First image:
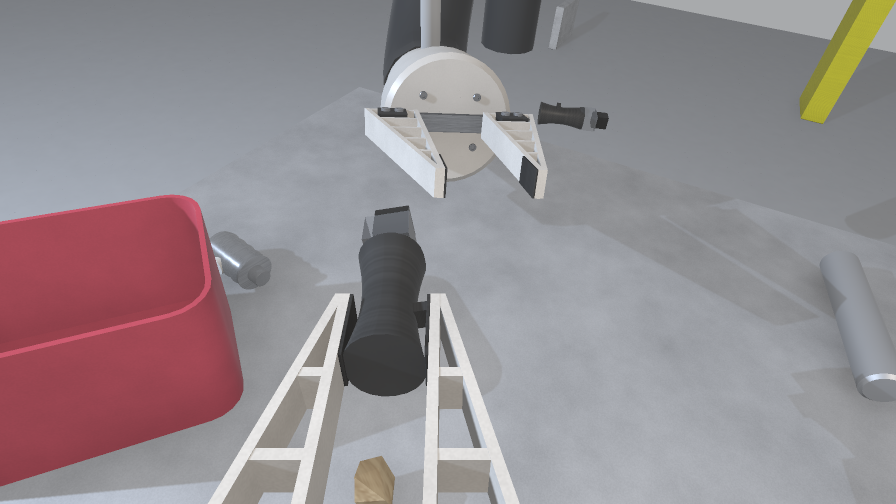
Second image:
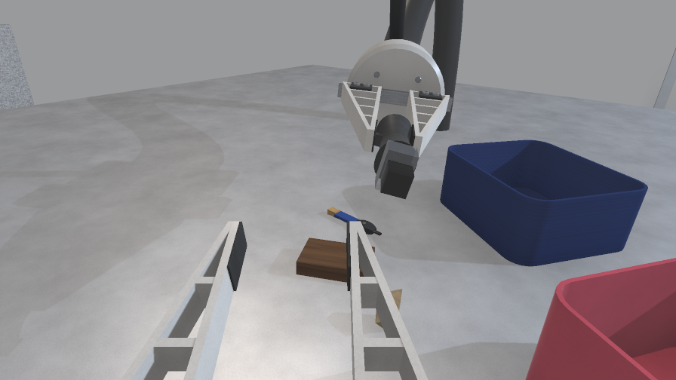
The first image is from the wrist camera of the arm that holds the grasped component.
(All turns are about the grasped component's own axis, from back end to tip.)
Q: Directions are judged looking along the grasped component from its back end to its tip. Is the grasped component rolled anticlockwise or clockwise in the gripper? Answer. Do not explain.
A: anticlockwise
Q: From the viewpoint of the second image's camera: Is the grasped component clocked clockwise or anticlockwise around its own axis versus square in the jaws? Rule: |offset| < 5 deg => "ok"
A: clockwise
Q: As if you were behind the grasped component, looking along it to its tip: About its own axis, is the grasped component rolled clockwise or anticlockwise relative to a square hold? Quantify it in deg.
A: anticlockwise, 9 deg
